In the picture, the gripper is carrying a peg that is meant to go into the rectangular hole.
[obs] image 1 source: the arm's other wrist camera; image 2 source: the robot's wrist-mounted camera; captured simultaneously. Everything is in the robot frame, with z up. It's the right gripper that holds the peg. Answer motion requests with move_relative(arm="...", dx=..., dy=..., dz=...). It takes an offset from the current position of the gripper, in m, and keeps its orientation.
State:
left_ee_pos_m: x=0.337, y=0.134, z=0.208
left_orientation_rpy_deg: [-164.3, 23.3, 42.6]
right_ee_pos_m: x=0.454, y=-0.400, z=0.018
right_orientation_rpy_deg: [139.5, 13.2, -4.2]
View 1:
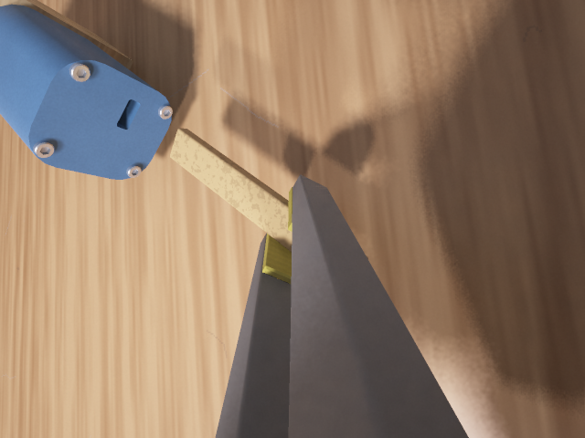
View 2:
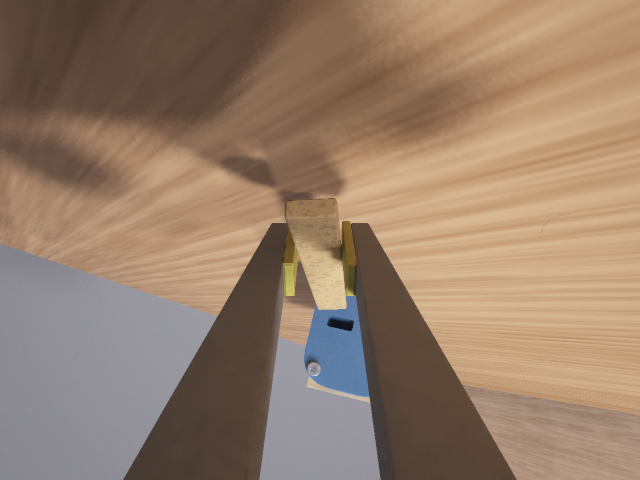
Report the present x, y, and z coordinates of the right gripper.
x=0.454, y=-0.400, z=0.018
